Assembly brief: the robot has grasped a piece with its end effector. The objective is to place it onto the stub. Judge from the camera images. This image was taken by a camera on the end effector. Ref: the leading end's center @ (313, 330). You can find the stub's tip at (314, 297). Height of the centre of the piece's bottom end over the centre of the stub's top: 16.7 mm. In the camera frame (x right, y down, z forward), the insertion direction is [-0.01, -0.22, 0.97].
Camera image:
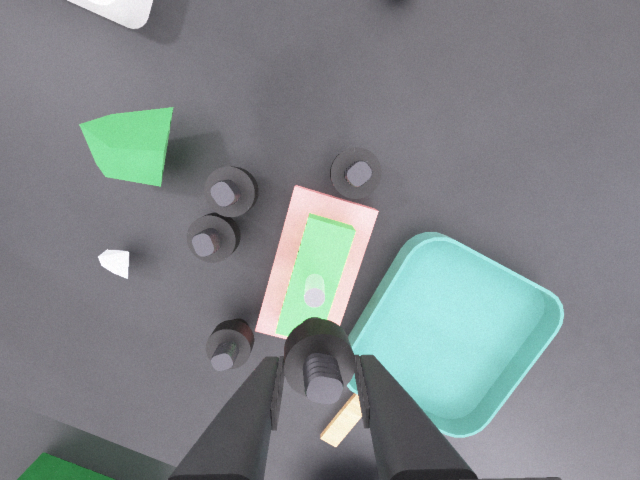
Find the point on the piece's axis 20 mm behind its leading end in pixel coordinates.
(317, 351)
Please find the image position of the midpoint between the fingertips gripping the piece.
(319, 363)
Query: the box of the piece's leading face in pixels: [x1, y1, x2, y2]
[298, 316, 328, 344]
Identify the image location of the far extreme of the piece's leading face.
(313, 344)
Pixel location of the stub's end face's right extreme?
(325, 297)
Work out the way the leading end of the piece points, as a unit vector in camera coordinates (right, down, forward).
[-0.11, -0.22, 0.97]
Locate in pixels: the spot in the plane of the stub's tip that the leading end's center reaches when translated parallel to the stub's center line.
(313, 316)
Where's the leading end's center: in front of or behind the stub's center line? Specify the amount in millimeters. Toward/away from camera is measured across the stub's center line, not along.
11.7 mm behind
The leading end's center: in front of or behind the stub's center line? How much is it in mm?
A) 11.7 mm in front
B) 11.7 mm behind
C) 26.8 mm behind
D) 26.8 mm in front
B
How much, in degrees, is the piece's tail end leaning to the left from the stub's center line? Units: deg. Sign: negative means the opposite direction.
-6
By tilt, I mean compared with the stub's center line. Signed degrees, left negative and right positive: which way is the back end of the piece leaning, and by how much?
+6°
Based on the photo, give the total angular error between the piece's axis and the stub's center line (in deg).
6
